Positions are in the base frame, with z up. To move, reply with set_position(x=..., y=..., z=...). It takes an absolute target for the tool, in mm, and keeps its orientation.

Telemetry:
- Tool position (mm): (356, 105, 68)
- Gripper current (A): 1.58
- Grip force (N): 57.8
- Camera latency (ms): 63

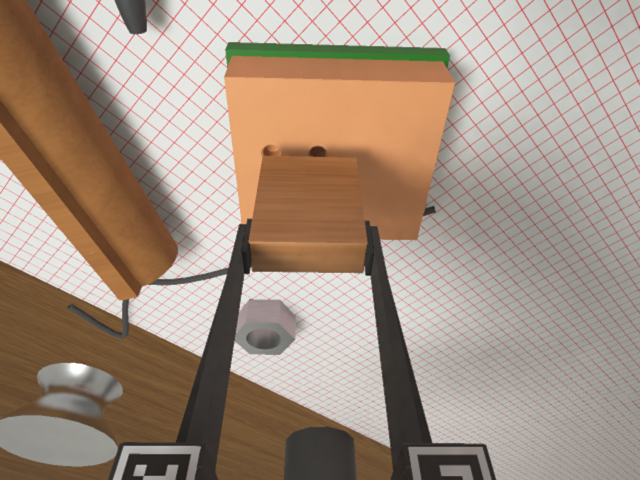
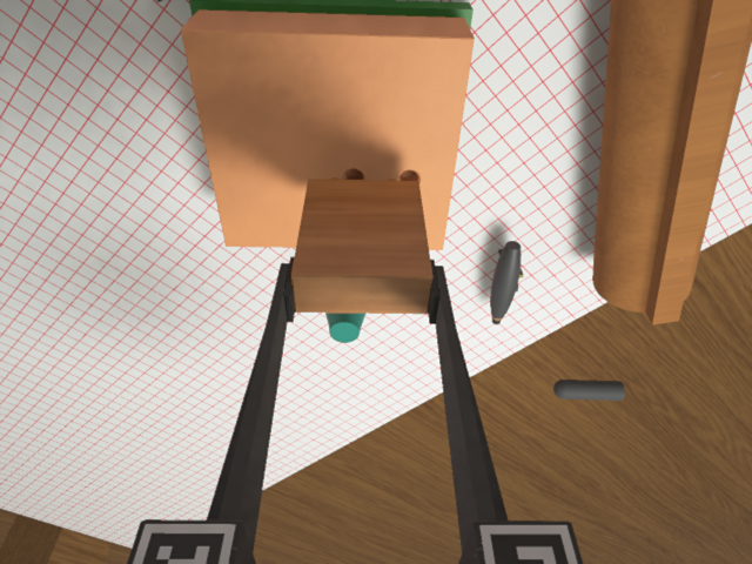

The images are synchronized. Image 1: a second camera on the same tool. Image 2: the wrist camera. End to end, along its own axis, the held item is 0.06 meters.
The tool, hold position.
set_position(x=356, y=105, z=68)
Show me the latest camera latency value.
63 ms
